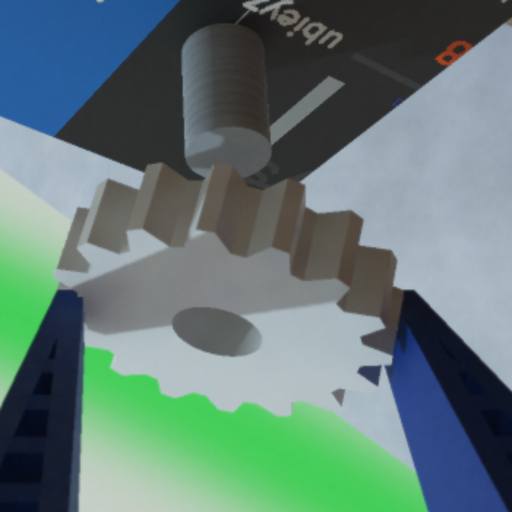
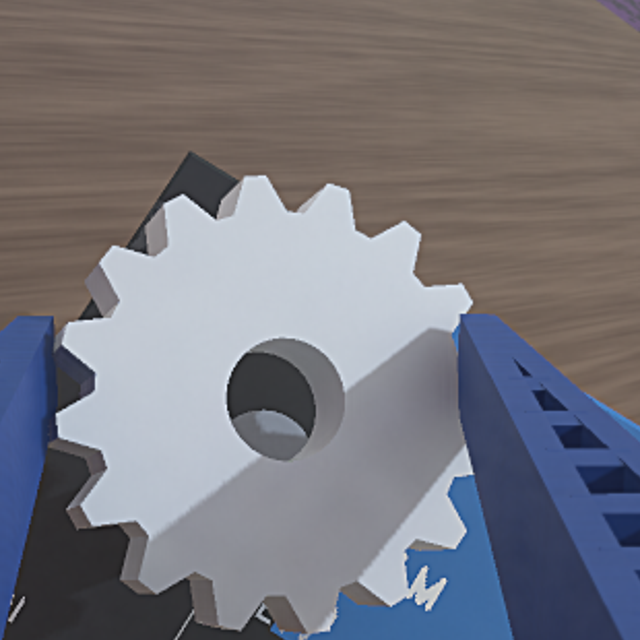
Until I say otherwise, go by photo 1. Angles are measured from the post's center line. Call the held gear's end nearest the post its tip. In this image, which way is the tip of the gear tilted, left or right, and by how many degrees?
Right, 15 degrees

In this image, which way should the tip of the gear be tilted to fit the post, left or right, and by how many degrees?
Left, 15 degrees

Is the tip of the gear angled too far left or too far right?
Too far right

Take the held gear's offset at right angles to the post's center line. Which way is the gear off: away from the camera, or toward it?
away
